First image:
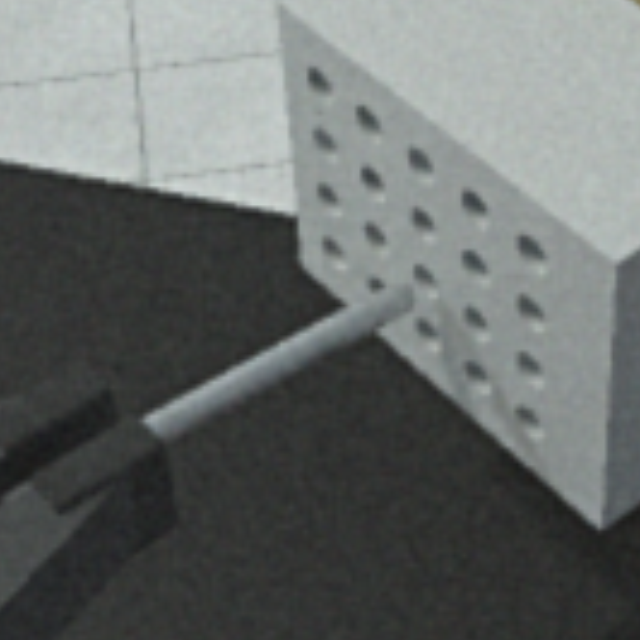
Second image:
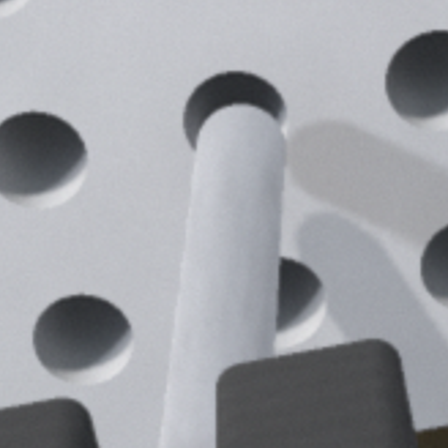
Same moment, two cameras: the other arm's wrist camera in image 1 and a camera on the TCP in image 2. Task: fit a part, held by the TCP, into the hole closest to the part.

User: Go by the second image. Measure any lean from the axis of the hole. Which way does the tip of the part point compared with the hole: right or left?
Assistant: Right
